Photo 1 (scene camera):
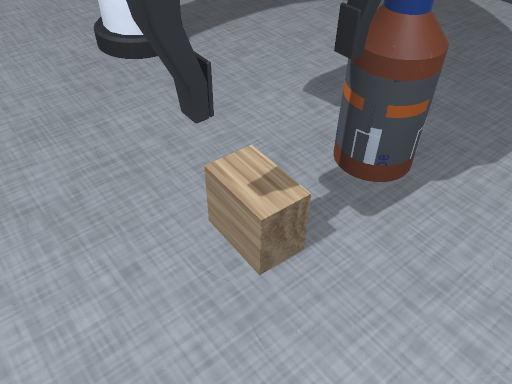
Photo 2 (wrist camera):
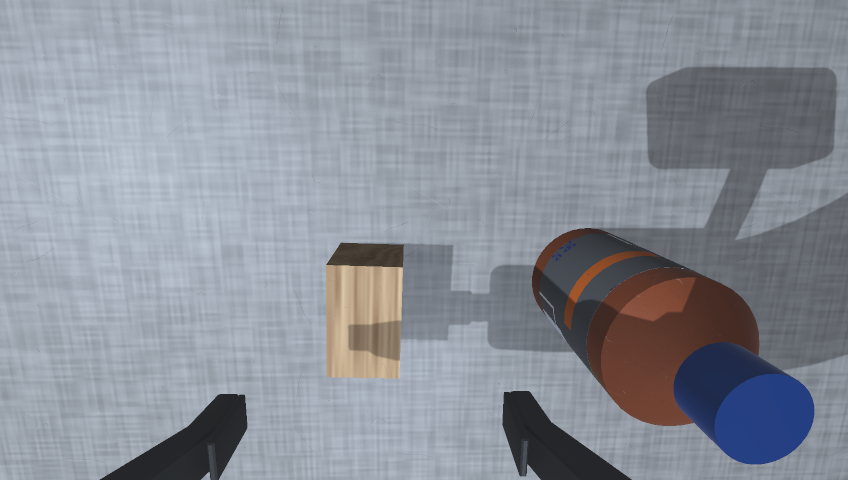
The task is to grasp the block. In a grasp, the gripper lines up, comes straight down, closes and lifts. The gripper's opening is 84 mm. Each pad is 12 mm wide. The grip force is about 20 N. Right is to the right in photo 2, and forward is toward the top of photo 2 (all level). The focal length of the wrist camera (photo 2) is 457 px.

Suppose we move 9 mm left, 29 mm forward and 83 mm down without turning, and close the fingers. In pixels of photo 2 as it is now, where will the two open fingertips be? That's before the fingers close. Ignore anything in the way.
(282, 260) and (453, 260)

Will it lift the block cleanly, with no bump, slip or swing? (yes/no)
yes
